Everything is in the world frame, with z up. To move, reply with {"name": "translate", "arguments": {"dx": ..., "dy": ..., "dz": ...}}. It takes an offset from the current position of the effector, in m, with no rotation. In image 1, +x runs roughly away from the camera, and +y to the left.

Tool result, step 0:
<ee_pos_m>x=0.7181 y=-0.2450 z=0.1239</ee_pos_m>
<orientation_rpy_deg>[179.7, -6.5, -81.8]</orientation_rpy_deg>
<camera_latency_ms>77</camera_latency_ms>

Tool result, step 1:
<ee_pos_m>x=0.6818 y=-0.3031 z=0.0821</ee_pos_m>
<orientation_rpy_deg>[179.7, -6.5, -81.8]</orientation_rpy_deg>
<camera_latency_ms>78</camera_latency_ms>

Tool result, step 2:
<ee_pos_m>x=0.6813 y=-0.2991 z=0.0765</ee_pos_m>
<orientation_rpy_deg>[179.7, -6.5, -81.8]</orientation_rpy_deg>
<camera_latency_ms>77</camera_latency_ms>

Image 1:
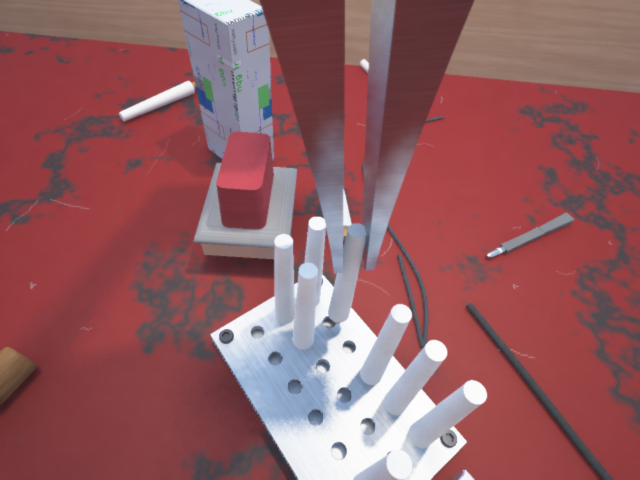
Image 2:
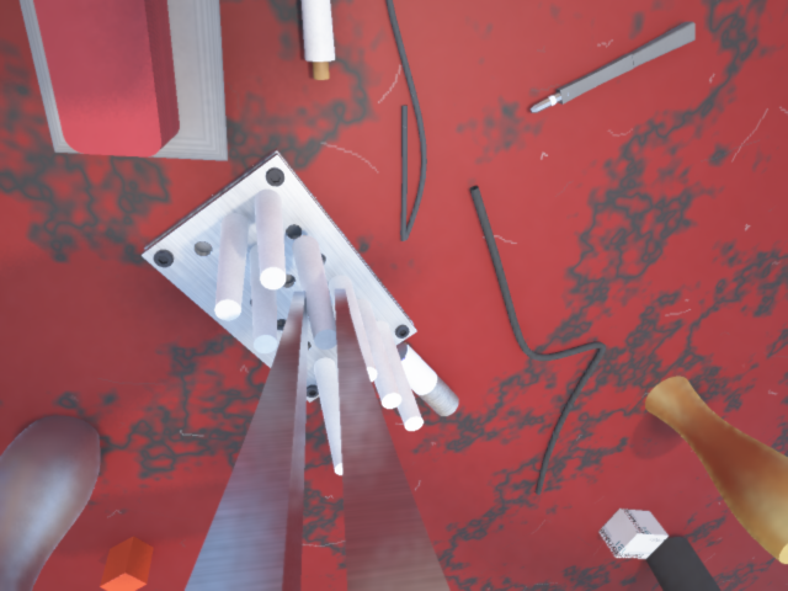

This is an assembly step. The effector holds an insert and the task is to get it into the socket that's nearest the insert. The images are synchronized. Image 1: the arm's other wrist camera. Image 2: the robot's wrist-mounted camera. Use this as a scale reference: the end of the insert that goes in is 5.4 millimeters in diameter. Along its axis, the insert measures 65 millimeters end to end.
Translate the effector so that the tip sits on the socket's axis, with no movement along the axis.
{"name": "translate", "arguments": {"dx": 0.0010, "dy": 0.0034, "dz": 0.0000}}
